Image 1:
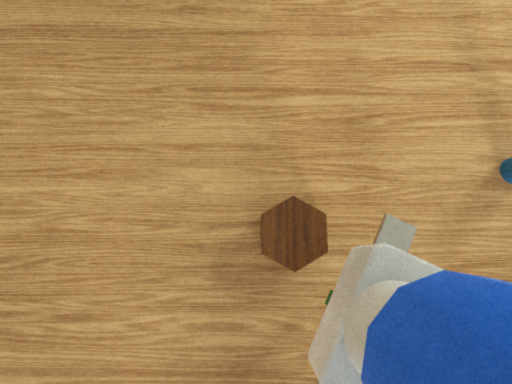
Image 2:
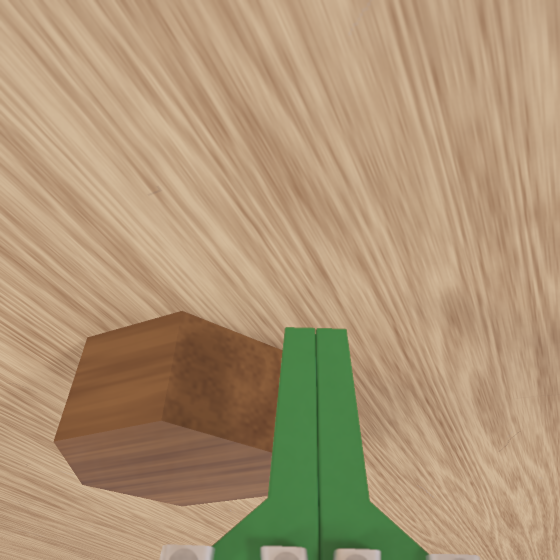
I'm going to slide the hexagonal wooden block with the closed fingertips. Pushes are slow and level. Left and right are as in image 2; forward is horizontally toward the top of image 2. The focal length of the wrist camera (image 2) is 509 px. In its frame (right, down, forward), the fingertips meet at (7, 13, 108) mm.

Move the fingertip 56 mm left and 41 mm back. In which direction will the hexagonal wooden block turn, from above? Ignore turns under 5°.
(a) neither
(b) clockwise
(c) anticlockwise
c

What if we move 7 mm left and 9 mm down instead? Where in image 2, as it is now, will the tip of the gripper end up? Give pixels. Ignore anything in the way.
(283, 304)

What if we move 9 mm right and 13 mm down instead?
(352, 293)

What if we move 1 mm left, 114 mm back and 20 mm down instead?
(297, 451)

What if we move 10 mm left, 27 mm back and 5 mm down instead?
(268, 380)
